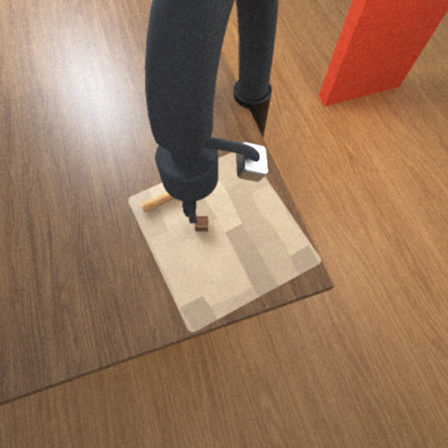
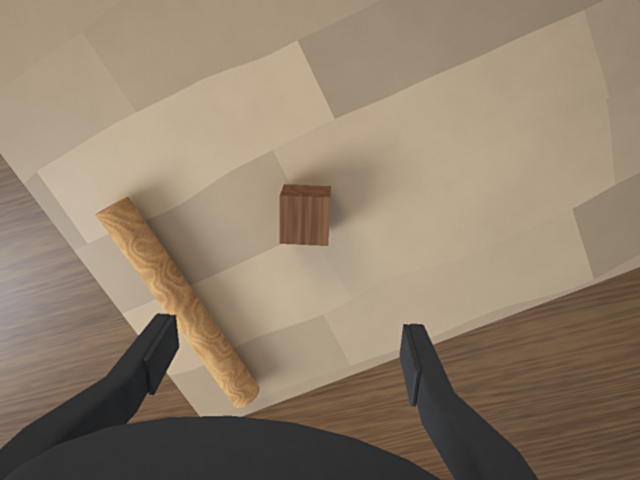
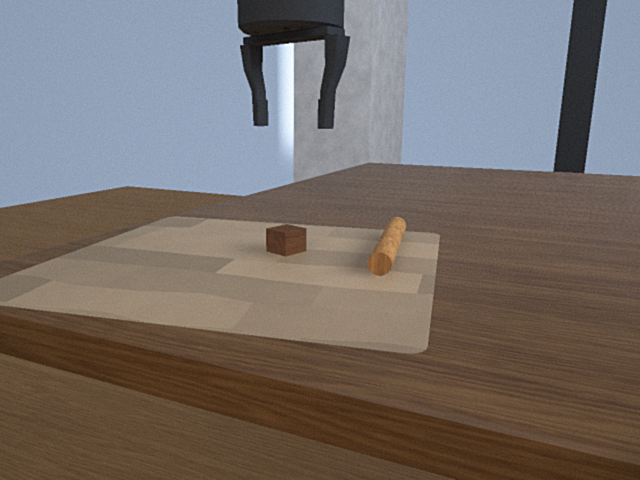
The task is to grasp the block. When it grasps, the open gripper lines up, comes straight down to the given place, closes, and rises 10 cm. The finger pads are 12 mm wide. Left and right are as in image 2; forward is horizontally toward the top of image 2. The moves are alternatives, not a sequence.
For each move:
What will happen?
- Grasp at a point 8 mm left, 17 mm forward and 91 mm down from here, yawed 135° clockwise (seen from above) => A finger catches its edge, and pushes it aside.
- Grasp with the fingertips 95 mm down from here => It's held firmly, and lifts cleanly.
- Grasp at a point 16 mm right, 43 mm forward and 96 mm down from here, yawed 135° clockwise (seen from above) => A finger hits the block on the way in.
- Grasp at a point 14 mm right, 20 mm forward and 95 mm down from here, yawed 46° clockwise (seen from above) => It slips out as the fingers close.
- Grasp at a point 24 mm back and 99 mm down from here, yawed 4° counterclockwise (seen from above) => The fingers miss it, and close on air.
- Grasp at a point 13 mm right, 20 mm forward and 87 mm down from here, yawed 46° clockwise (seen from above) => It slips out as the fingers close.
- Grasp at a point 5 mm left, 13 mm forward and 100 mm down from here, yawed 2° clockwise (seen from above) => It's held firmly, and lifts cleanly.
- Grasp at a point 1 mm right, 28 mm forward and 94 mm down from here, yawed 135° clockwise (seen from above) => It slips out as the fingers close.
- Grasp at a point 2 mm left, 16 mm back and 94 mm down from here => The fingers miss it, and close on air.
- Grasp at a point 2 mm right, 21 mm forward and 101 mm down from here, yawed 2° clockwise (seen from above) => It's held firmly, and lifts cleanly.
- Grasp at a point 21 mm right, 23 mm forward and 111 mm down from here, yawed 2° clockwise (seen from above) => A finger hits the table on the way in.
